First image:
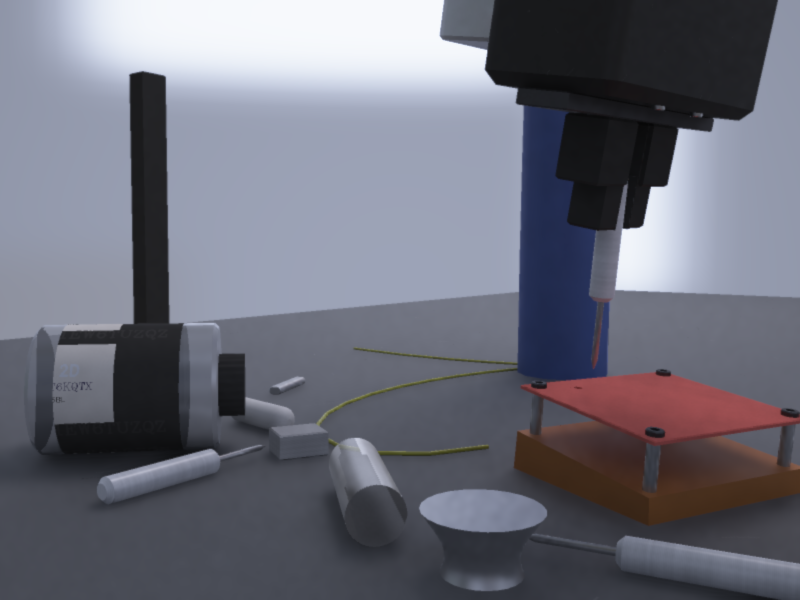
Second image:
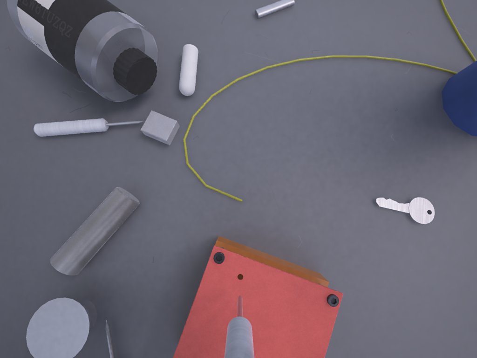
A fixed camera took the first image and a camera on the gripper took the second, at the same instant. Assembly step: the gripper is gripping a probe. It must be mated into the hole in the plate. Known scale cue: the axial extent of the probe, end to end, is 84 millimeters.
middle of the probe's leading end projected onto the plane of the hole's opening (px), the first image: (591, 391)
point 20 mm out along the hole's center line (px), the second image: (241, 289)
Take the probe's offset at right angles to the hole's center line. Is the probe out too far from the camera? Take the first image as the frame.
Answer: No
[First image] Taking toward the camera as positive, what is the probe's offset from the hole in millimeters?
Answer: 3.5 mm
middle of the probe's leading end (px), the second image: (240, 295)
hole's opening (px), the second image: (240, 277)
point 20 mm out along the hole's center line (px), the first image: (581, 342)
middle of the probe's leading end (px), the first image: (593, 368)
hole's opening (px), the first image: (578, 387)
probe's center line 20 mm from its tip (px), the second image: (239, 314)
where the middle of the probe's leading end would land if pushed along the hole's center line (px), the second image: (239, 288)
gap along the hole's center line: 9.8 mm
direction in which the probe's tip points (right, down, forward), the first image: [-0.06, 0.98, 0.20]
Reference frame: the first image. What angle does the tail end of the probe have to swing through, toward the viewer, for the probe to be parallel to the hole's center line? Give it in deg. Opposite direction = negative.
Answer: -3
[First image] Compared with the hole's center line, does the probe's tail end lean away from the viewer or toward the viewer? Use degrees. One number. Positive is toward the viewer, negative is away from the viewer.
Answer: 3
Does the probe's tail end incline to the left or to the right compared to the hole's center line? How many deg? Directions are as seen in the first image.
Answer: 1° right
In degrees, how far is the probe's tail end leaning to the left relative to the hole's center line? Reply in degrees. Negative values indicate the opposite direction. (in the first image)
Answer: -1
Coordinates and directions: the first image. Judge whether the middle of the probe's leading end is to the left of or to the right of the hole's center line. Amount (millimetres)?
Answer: 5.6 mm right
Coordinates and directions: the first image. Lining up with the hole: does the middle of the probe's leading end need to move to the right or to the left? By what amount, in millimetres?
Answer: 5.6 mm left
